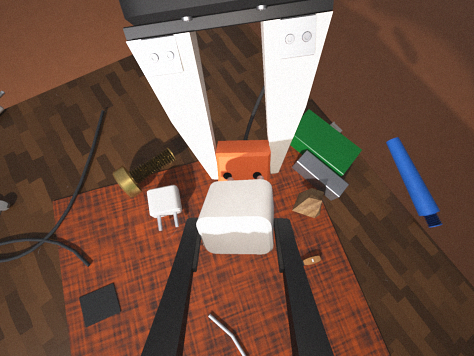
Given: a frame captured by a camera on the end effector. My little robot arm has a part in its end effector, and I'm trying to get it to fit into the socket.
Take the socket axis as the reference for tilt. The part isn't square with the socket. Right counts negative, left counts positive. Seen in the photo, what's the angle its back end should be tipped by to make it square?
-7°

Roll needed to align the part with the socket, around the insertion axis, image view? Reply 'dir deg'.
cw 7

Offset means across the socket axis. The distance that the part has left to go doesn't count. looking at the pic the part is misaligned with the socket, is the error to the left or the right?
to the right

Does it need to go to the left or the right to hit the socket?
left

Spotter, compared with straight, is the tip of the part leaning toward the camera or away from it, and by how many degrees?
Toward the camera, 2°

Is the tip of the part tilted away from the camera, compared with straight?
No

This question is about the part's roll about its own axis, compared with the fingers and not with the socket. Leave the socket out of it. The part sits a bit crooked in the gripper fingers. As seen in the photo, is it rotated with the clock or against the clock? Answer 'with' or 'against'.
against

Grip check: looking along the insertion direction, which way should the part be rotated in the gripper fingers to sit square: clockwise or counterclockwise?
Clockwise

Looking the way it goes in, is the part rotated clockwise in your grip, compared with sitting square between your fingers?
No
